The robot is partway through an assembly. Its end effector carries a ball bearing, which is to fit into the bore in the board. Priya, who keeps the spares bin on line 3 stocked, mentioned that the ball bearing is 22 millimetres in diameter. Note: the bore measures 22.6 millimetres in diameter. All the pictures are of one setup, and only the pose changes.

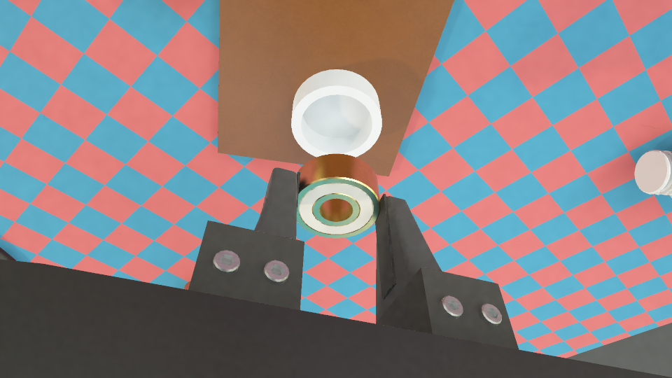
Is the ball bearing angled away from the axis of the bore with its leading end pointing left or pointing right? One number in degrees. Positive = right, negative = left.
1
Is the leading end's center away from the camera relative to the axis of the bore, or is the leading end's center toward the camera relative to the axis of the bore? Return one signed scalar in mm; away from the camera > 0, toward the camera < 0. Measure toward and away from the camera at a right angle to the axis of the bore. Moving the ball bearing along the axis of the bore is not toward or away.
-2
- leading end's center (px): (336, 186)
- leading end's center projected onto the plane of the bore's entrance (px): (334, 120)
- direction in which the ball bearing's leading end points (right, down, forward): [0.00, -0.69, 0.72]

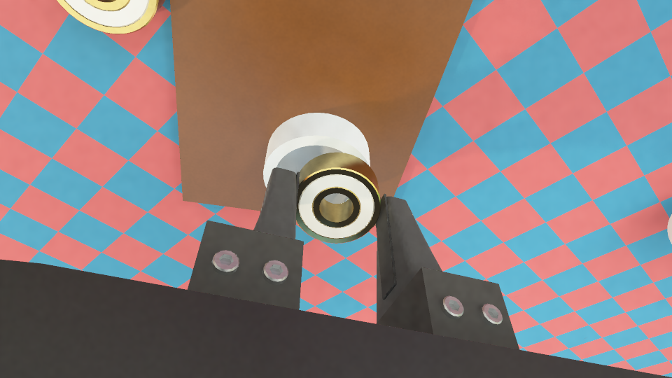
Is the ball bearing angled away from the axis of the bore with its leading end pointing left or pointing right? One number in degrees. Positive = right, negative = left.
1
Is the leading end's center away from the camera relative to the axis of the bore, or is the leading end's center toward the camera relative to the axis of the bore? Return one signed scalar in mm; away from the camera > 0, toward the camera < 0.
1
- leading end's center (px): (336, 190)
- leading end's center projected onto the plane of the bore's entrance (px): (336, 182)
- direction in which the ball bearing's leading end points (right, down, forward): [0.01, -0.49, 0.87]

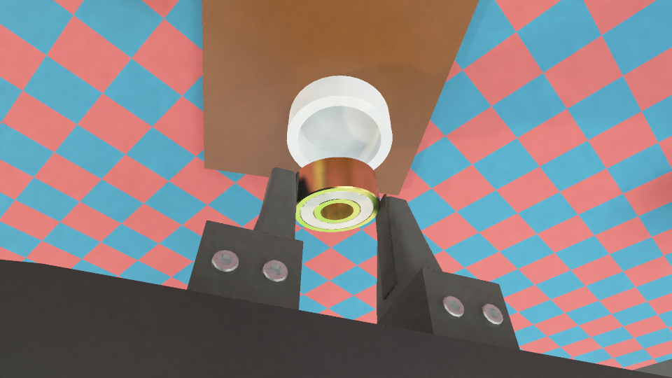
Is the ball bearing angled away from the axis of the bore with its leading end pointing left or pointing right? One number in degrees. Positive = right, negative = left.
-5
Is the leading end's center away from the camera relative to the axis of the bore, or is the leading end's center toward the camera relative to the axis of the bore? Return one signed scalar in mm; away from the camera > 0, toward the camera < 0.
5
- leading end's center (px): (334, 182)
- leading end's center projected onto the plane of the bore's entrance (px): (334, 156)
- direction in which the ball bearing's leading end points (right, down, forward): [-0.09, -0.83, 0.55]

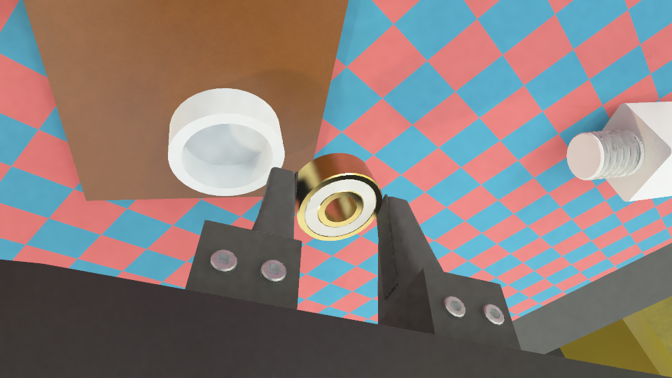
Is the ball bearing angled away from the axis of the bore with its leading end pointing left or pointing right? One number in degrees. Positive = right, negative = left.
-5
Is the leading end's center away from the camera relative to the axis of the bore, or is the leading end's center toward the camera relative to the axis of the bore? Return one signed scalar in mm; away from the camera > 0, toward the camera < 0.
9
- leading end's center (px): (331, 187)
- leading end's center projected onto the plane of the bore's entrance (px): (325, 166)
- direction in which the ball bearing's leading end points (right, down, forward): [-0.28, -0.62, 0.74]

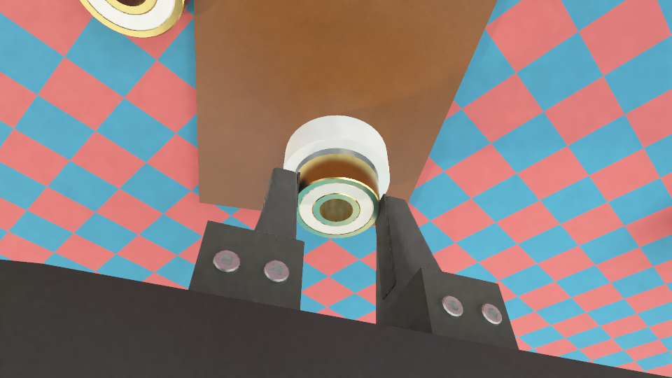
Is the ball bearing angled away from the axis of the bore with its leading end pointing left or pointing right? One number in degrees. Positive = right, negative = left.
0
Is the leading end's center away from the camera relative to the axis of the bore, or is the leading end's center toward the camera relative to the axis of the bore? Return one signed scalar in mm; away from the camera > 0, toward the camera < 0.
0
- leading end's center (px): (336, 186)
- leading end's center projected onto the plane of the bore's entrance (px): (336, 180)
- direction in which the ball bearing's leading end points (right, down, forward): [-0.01, -0.69, 0.72]

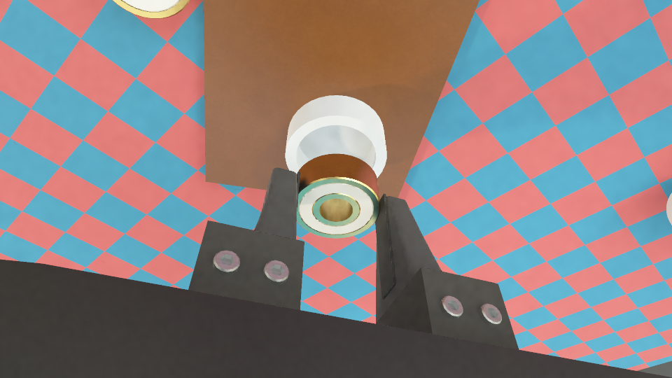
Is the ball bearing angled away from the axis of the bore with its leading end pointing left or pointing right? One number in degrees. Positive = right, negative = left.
0
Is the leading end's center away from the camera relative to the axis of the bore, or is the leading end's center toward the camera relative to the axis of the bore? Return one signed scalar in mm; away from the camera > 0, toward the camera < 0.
0
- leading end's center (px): (336, 186)
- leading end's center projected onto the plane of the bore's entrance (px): (336, 158)
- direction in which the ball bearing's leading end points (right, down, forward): [0.00, -0.69, 0.72]

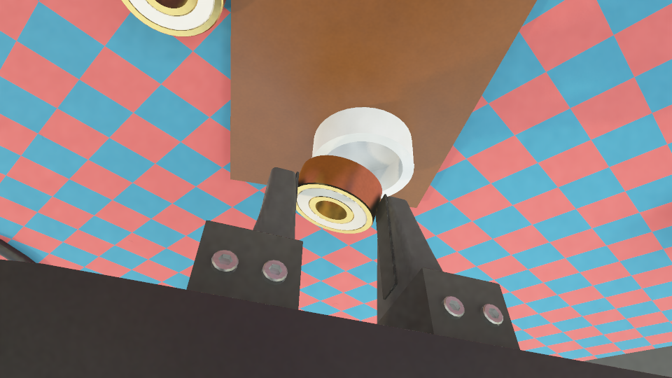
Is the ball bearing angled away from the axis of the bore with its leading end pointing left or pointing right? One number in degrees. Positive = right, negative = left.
15
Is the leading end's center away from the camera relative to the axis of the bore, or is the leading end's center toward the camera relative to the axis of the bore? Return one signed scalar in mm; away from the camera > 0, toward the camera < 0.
-4
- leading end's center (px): (341, 182)
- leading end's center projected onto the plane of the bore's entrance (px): (342, 160)
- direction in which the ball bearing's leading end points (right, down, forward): [0.30, -0.79, 0.53]

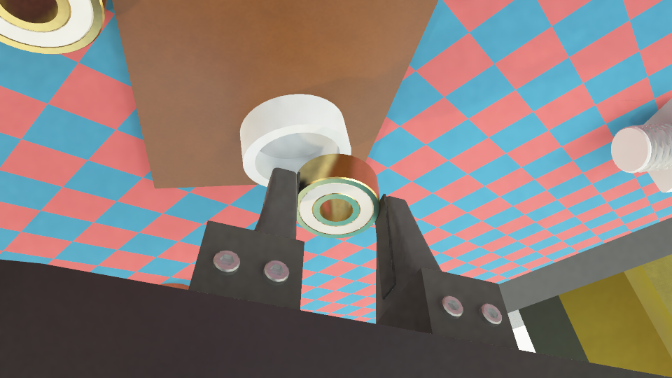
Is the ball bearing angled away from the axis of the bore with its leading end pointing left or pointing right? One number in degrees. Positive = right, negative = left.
9
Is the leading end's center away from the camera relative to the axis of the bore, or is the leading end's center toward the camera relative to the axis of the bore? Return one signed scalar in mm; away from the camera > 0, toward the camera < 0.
4
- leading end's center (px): (336, 186)
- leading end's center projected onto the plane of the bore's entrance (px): (330, 162)
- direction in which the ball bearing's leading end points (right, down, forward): [0.00, -0.69, 0.72]
